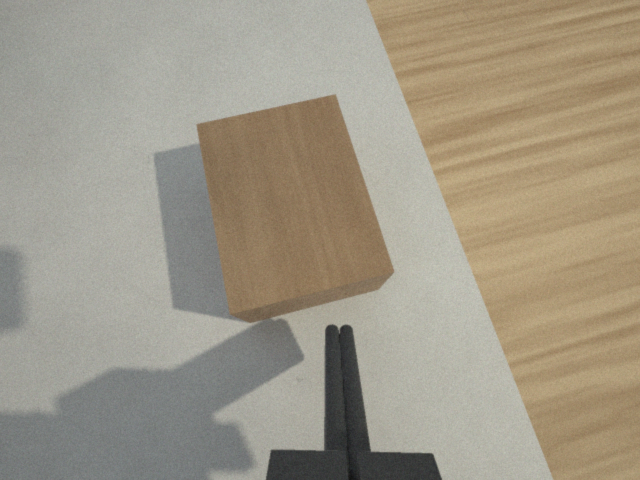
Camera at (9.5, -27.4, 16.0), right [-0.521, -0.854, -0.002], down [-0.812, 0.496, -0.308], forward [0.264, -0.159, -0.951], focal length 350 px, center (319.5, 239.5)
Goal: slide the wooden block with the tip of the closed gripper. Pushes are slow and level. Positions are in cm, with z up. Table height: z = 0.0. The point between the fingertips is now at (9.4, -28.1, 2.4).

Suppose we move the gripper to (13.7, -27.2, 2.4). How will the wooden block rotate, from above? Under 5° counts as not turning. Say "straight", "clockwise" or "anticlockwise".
clockwise

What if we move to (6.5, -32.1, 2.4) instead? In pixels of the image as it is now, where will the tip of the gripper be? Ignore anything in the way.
(469, 358)

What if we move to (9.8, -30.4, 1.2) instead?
(377, 308)
